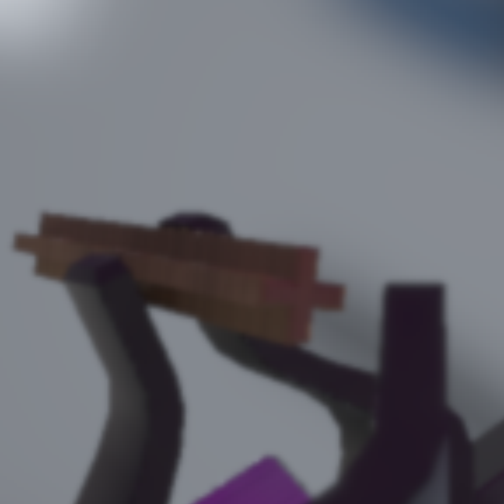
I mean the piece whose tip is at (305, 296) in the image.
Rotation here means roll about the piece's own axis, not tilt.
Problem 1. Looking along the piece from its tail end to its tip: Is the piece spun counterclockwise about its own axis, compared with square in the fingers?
yes

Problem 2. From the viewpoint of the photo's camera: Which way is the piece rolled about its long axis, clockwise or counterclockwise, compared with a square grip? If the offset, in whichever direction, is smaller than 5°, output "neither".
clockwise
